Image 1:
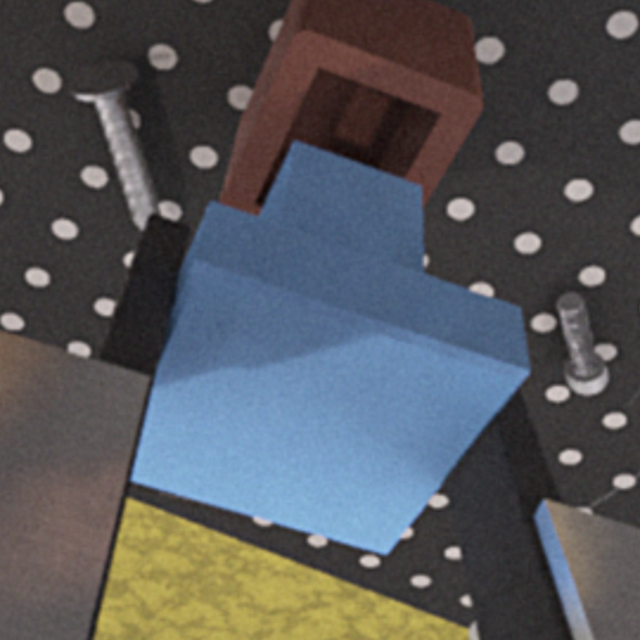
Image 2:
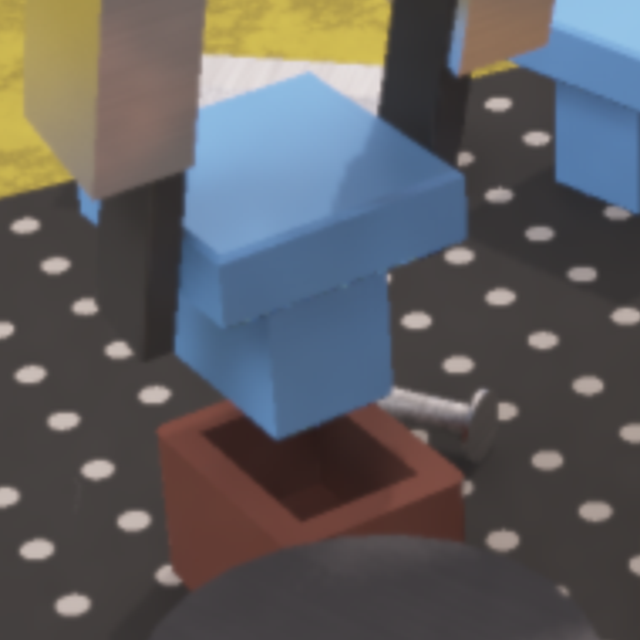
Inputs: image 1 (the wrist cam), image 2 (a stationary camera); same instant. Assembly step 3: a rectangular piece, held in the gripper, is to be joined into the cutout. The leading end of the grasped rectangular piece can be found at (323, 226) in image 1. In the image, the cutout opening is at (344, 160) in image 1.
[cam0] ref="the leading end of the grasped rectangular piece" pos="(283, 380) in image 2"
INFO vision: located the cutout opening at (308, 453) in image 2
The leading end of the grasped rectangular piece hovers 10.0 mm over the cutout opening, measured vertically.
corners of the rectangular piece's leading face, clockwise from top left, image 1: (300, 144), (411, 184), (344, 300), (241, 266)
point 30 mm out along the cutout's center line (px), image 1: (333, 287)
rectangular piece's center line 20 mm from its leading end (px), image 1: (313, 317)
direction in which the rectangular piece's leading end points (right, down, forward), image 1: [0.06, -0.53, 0.85]
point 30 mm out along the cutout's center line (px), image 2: (296, 289)
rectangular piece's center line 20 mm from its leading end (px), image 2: (275, 270)
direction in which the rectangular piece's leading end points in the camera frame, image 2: [0.03, 0.81, 0.58]
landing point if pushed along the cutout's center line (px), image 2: (287, 433)
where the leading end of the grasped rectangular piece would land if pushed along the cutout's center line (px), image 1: (327, 188)
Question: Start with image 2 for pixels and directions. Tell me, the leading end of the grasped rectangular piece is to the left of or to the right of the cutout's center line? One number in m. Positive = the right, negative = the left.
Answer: -0.003
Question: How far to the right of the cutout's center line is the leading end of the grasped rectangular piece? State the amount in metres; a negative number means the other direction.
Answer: -0.003
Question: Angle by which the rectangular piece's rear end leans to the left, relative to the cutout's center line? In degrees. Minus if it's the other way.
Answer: 0
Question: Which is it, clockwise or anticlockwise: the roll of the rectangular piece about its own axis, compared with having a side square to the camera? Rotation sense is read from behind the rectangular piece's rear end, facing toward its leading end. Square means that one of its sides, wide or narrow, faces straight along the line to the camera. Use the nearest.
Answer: anticlockwise
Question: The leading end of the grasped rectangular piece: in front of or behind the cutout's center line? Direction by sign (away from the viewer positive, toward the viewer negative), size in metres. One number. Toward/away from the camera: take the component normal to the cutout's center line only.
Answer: 0.006
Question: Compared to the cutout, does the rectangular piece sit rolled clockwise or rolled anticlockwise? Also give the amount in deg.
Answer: 0°
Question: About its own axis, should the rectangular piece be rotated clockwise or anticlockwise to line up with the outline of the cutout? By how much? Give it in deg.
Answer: 0°
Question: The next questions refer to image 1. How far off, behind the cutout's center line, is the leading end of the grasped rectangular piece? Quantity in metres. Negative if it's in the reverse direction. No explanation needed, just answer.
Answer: 0.006
